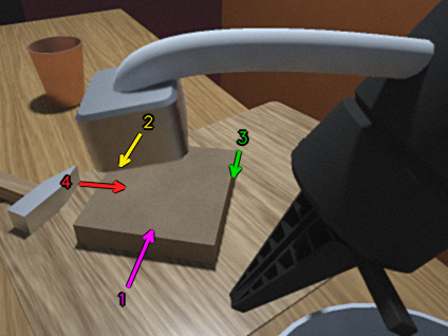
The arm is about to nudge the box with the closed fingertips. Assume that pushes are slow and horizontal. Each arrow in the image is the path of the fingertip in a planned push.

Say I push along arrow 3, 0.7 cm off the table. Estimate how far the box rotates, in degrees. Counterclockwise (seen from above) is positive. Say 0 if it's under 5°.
-11

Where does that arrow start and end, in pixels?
From [239, 152] to [233, 175]
